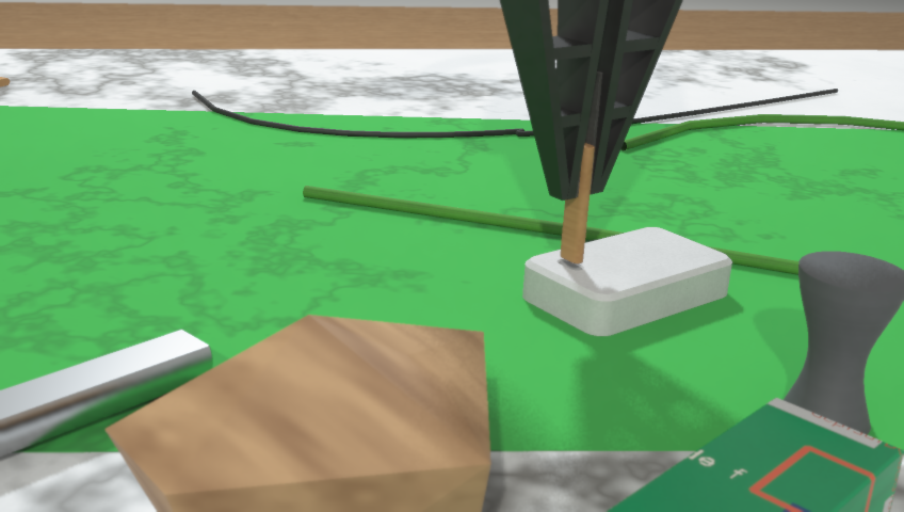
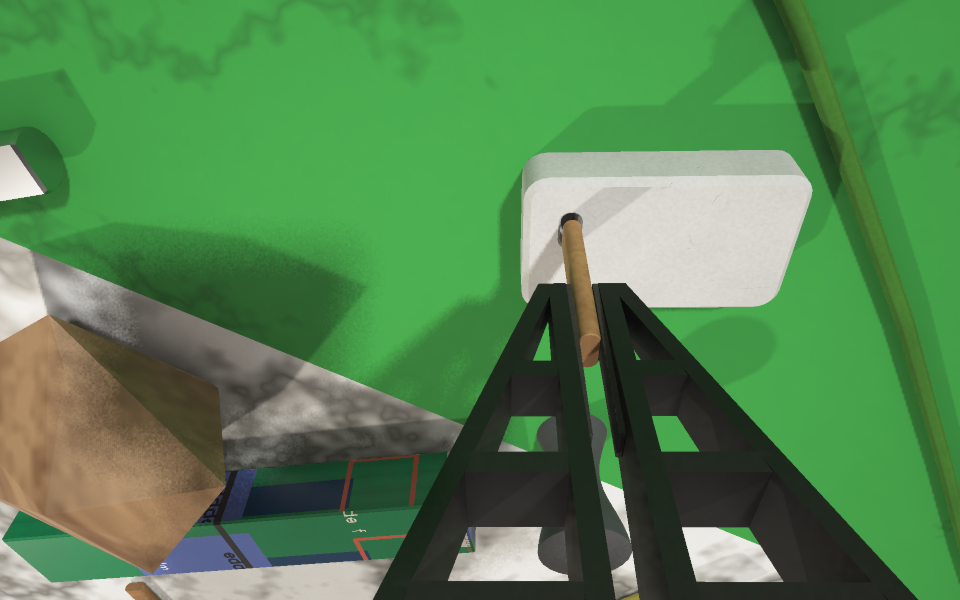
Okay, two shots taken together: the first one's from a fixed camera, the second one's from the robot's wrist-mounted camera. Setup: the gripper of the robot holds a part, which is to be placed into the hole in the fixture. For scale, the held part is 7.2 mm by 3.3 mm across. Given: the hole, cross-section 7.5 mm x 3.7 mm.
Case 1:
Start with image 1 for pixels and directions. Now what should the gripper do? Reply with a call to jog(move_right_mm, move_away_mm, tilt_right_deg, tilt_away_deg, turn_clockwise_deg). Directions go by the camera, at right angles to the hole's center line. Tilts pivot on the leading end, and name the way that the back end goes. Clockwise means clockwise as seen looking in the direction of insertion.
jog(-0.1, 0.0, 0, 0, 0)
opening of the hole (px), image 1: [570, 264]
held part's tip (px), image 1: [571, 259]
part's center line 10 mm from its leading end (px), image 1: [574, 223]
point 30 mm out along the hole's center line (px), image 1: [581, 153]
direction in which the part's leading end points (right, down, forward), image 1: [-0.05, 0.93, 0.37]
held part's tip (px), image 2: [571, 235]
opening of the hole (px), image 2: [570, 230]
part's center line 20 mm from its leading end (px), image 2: [581, 305]
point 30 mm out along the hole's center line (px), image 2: [586, 341]
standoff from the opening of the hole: 1.5 mm
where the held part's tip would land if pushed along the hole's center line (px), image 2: [570, 231]
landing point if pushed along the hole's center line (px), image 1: [570, 264]
